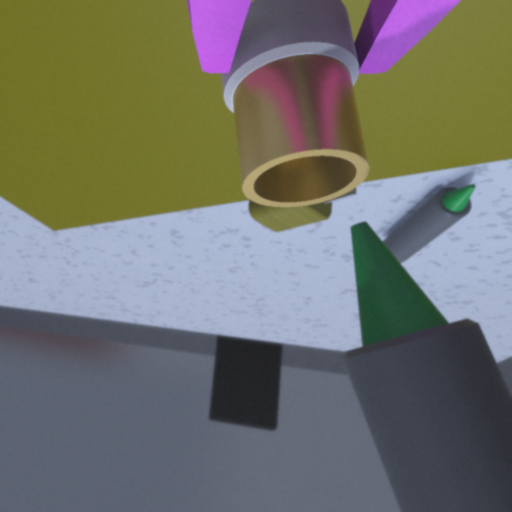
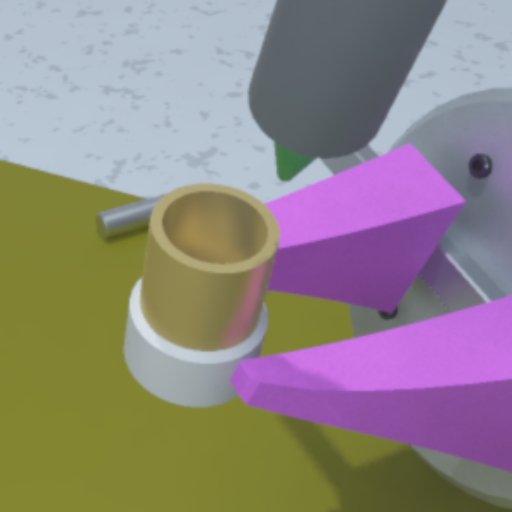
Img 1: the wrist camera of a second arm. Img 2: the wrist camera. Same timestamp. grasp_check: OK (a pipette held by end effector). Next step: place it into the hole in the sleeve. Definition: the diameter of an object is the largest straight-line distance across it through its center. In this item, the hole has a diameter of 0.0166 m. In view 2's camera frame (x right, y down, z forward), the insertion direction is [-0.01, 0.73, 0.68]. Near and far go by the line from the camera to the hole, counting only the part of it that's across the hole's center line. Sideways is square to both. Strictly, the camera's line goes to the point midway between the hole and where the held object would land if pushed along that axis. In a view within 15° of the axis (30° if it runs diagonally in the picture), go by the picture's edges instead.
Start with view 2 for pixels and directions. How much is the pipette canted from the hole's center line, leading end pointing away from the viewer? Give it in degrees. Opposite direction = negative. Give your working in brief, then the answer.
Leading end at (284, 175)
30 mm back along its center line: (337, 48)
If it were straight, that would be at (327, 4)
The difference has a component of 34.0 px toward the viewer
At about 4.21 px/mm, that's 34.0 / 4.21 = 8.1 mm
Its rear end leans asin(8.1 / 30) = 16° that way, so its leading end points away from the viewer
Final answer: 16
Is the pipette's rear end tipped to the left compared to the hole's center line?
No
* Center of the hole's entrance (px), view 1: (303, 180)
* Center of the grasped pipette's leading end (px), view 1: (358, 224)
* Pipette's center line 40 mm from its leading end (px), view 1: (471, 495)
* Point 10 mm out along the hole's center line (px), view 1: (311, 233)
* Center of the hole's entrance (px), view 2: (214, 226)
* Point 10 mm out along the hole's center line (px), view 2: (224, 179)
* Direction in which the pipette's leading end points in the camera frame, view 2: [0.00, 0.51, 0.86]
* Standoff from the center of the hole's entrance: 11.8 mm
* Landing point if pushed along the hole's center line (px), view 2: (270, 231)
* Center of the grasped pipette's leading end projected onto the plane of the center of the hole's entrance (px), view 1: (345, 157)
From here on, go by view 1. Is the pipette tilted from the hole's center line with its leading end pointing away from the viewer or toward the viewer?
Toward
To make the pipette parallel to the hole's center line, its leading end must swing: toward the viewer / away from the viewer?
Away
